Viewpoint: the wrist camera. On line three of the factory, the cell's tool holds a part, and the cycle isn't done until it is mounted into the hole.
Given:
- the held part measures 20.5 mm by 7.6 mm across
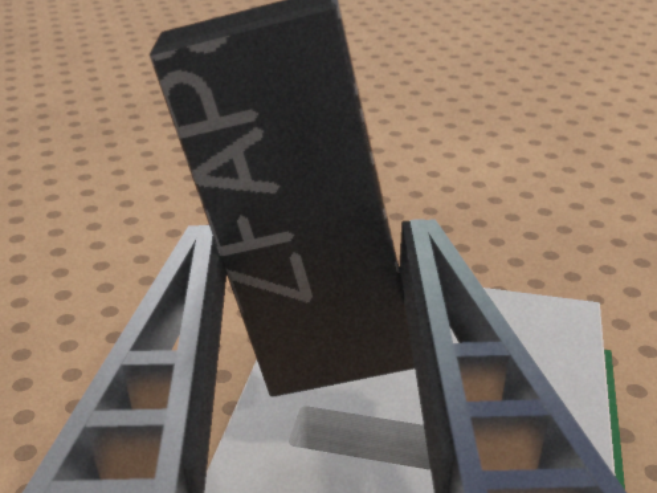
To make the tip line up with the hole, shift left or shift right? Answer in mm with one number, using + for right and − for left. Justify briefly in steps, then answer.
Tip at (343, 368), hole at (366, 436)
Gap along the axis ≈ 11.5 mm
Pushed straight in, it lands at (342, 429)
Its miss has a component of 24.6 px left
Scale that way ≈ 7.04 px/mm
Offset = 24.6 / 7.04 = 3.5 mm
Answer: 3.5
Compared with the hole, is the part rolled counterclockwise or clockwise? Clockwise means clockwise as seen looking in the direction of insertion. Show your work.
Across its tip, its midline runs from (275, 382) to (414, 354)
Matched to the hole, that would run from (277, 371) to (413, 365)
So it's rolled about 14° counterclockwise
Answer: Counterclockwise
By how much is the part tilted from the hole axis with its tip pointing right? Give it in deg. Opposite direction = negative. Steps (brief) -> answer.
Tip at (343, 368)
30 mm back along its center line: (286, 170)
If it were straight, that would be at (348, 169)
The difference has a component of 62.6 px left
At about 8.59 px/mm, that's 62.6 / 8.59 = 7.3 mm
Its rear end leans asin(7.3 / 30) = 14° that way, so its tip points right
Answer: 14
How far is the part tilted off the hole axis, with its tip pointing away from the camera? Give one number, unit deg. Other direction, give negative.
-2
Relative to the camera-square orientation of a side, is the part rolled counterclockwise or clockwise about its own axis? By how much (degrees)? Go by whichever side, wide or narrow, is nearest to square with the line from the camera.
8° clockwise
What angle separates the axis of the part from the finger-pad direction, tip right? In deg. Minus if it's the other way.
13
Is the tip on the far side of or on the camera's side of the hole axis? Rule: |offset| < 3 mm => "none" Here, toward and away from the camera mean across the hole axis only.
none
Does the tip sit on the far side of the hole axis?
Yes
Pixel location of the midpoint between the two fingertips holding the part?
(312, 246)
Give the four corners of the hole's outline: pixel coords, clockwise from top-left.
(301, 405), (444, 428), (438, 471), (286, 445)
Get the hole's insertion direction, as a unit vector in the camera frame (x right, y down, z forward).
[0.01, 0.83, 0.56]
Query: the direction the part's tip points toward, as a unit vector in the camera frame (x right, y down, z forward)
[0.24, 0.83, 0.50]
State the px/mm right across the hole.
7.1
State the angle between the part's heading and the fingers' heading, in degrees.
98
